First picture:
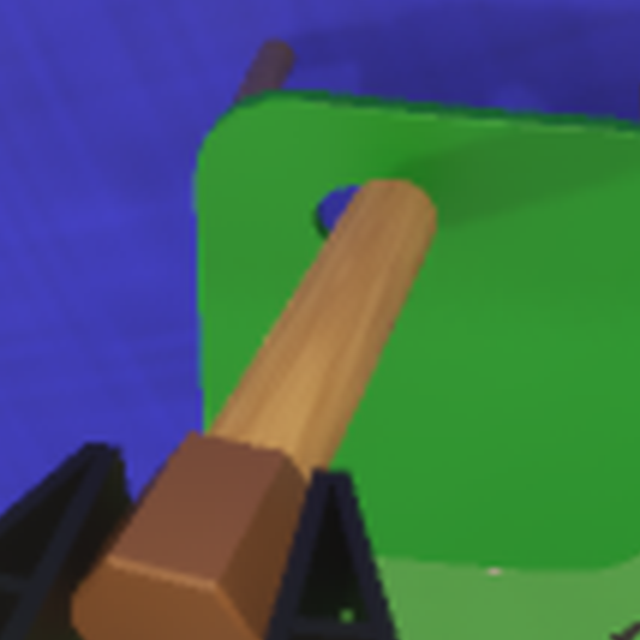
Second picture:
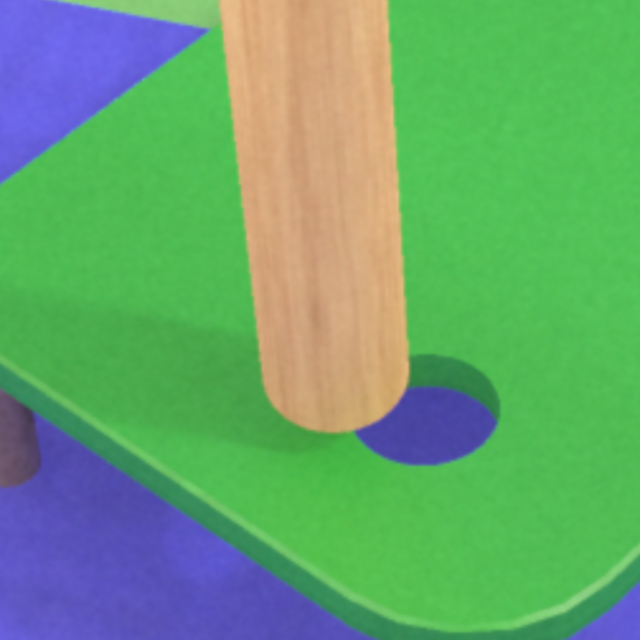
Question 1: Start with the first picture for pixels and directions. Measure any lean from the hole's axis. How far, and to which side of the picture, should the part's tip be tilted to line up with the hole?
6° to the left
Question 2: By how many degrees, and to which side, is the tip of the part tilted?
6° to the right
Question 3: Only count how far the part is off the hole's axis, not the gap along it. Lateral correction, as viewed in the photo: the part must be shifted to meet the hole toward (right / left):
Left
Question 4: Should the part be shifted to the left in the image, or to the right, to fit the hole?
It should be shifted to the left.
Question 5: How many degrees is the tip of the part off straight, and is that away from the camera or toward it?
5°, away from the camera
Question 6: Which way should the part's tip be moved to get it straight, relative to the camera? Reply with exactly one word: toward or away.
toward
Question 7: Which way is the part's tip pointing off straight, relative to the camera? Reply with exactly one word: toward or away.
away
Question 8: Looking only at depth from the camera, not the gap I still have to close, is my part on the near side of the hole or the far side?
It's on the near side.
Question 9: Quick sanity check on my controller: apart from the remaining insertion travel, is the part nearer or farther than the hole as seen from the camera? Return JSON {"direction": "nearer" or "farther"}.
{"direction": "nearer"}
